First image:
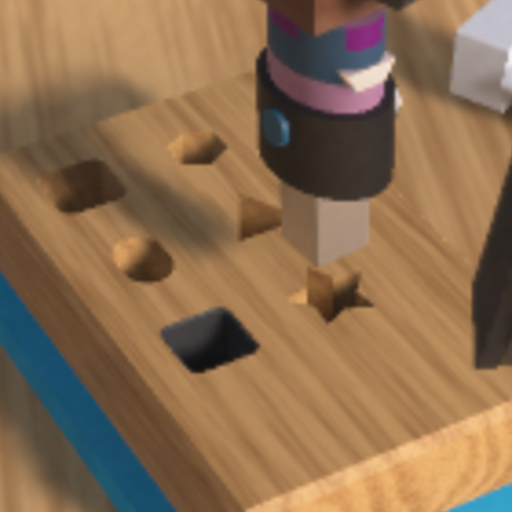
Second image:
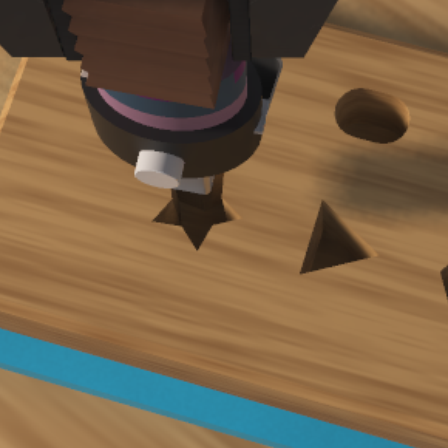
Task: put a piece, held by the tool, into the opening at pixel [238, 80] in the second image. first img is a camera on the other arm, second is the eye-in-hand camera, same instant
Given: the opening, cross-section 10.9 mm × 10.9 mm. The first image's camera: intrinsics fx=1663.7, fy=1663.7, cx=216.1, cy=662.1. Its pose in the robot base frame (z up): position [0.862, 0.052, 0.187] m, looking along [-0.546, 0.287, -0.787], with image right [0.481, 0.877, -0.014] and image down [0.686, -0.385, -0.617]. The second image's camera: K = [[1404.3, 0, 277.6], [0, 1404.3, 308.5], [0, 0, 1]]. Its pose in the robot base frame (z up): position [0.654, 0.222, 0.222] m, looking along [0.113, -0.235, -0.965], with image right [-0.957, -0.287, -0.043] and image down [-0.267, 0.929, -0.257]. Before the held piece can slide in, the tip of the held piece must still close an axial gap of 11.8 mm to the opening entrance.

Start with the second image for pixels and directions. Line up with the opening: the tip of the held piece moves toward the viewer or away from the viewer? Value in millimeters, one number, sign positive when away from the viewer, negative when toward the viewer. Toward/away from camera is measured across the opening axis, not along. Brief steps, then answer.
The second image: tip at [184, 159], opening at [238, 80]
The first image: tip at [325, 241], opening at [209, 339]
Let g be the gap along the axis, d the offset away from the second image's camera, and s the offset to the right in the second image
s ≈ -10.4 mm
In the second image it looks -9.7 mm out along the axis: 0.41 g + 0.91 d + 0.05 s = -9.7
In the first image it looks 13.7 mm out along the axis: 0.76 g - 0.55 d + 0.36 s = 13.7
Solving: g = 11.8 mm, d = -15.4 mm
Answer: 15.4
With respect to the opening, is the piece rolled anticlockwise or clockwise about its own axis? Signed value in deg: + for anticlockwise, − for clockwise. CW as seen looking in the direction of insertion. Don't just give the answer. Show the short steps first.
Across its tip, its midline runs from [153, 153] to [215, 165]
Matched to the opening, that would run from [153, 151] to [214, 168]
So it's rolled about 6° anticlockwise
Answer: 6
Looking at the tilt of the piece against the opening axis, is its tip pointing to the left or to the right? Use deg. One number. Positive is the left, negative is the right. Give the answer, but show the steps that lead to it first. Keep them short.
Tip at [184, 159]
30 mm back along its center line: [168, 69]
If it were straight, that would be at [157, 71]
The difference has a component of 10.9 px to the right
At about 8.16 px/mm, that's 10.9 / 8.16 = 1.3 mm
Its rear end leans asin(1.3 / 30) = 2° that way, so its tip points to the left
Answer: 2
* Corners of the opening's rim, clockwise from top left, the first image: [159, 330], [223, 306], [259, 349], [194, 373]
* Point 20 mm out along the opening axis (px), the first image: [206, 228]
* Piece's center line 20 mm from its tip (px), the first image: [325, 118]
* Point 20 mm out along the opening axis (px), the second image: [228, 21]
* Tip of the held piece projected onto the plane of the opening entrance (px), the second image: [192, 187]
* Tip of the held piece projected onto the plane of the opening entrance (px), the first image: [322, 304]
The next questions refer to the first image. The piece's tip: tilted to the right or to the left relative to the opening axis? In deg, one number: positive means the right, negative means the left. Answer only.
2
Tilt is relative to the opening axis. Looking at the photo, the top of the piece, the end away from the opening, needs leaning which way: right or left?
right
